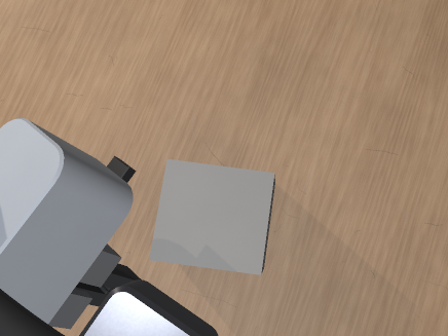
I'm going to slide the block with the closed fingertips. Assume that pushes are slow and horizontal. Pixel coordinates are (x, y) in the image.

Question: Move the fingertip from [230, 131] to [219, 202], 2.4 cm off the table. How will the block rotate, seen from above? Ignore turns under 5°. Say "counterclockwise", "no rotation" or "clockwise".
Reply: no rotation
